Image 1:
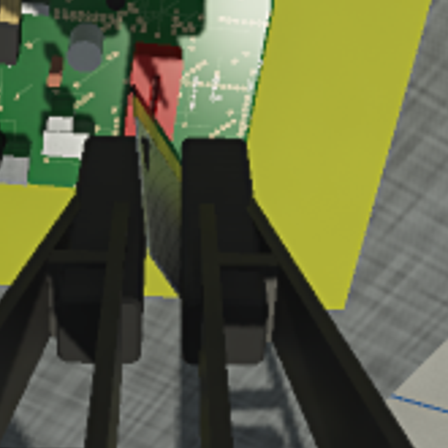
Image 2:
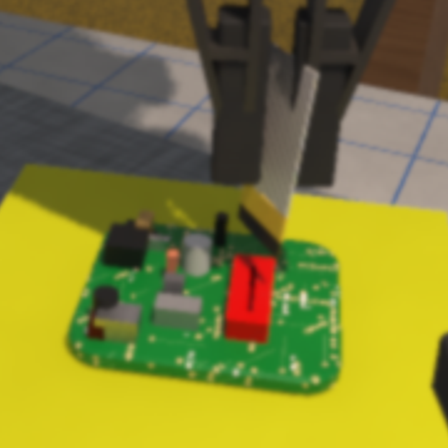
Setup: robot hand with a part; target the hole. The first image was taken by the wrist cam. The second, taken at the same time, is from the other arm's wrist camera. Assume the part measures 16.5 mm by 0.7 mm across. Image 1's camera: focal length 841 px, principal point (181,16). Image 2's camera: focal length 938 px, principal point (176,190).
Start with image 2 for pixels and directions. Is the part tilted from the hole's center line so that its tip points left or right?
left

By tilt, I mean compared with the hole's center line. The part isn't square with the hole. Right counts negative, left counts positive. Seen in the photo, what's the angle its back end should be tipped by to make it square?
4°

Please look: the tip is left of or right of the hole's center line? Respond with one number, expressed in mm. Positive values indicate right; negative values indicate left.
0.0

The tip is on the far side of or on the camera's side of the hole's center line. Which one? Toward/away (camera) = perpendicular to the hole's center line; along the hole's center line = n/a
far side

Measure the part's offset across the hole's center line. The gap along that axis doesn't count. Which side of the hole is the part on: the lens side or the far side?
the far side

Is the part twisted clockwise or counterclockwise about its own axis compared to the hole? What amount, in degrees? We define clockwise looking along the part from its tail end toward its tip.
35° counterclockwise

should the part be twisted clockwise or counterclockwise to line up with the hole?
clockwise

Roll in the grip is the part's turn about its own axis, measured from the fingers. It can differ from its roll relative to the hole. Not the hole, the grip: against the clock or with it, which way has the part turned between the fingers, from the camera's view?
against

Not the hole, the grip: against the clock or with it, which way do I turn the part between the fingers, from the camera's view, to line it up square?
with
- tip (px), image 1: (155,120)
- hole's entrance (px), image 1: (151,116)
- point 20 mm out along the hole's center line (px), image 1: (151,182)
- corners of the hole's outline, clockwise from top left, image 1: (153,75), (160,76), (149,154), (142,154)
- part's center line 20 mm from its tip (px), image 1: (165,192)
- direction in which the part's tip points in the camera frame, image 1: [-0.10, -0.43, 0.90]
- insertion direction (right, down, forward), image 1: [-0.04, -0.43, 0.90]
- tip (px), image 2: (257,237)
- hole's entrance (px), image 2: (251,287)
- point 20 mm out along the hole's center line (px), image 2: (261,206)
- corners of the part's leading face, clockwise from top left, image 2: (236,218), (239,217), (279,258), (276,258)
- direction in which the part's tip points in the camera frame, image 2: [-0.12, 0.86, 0.49]
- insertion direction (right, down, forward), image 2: [-0.06, 0.87, 0.49]
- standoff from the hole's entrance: 9.4 mm
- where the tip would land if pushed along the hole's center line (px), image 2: (253,274)
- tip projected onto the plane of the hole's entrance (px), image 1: (154,92)

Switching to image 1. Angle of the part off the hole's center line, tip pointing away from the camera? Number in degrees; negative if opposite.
0
